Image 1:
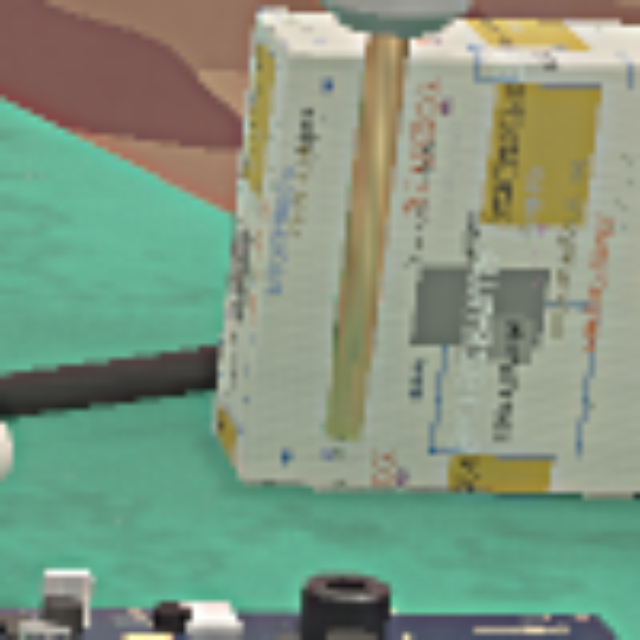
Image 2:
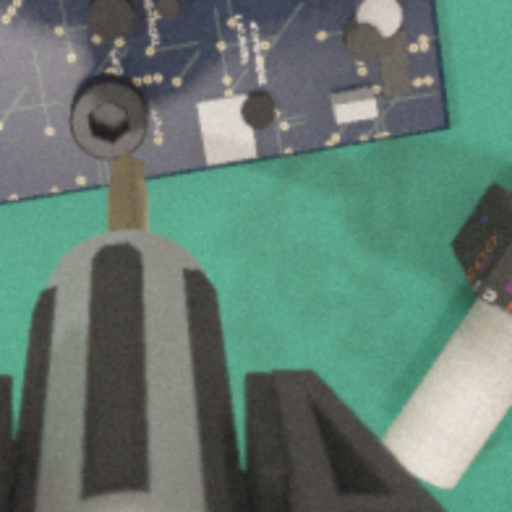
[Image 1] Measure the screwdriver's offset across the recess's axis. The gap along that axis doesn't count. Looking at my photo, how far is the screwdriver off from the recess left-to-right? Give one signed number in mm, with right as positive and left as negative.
-2.7 mm
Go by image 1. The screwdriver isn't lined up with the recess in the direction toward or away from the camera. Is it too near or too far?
Too far
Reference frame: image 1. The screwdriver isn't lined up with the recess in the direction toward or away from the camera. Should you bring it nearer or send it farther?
Nearer
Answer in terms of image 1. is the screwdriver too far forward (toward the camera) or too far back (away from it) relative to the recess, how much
too far back, 1.5 mm
